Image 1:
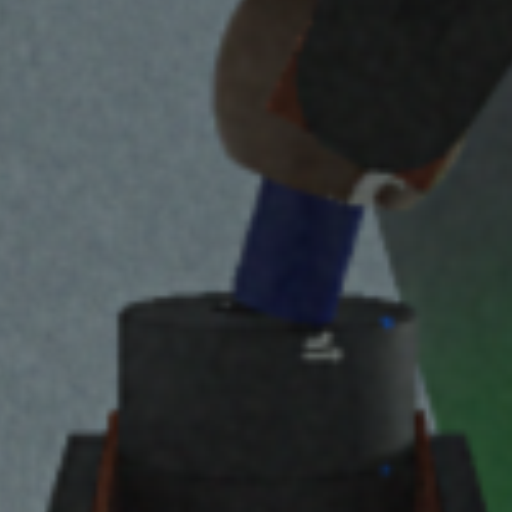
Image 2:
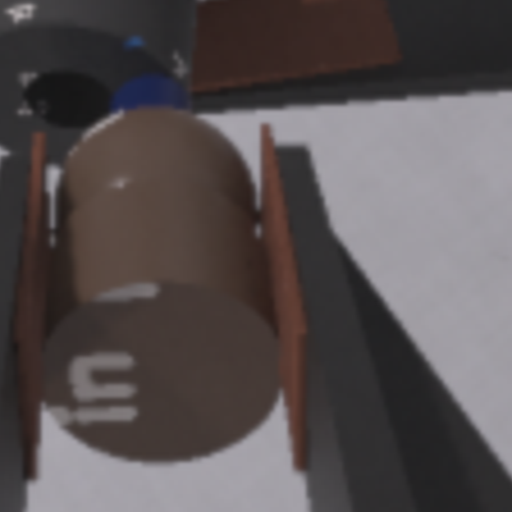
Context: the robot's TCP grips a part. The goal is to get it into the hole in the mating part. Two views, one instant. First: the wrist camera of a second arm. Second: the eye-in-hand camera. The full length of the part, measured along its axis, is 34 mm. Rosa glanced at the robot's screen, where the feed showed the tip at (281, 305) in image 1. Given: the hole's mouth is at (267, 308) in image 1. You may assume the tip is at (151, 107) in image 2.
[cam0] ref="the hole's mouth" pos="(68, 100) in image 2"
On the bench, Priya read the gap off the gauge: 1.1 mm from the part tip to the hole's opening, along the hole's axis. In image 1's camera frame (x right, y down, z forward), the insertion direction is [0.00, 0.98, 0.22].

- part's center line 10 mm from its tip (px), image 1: (322, 162)
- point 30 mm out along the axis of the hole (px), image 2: (25, 391)
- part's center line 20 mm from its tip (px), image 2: (157, 252)
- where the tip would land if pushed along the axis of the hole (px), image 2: (152, 97)
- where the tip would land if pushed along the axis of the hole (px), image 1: (281, 322)
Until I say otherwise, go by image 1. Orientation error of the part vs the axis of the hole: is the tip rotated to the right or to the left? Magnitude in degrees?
15° left
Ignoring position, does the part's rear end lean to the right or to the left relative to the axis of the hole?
right
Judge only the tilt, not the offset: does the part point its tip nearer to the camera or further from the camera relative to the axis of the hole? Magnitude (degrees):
7° further
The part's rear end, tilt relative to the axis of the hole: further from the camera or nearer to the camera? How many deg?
7° nearer
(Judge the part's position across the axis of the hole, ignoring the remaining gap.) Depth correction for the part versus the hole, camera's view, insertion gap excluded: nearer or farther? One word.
farther
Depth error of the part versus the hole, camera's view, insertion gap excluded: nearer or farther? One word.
nearer
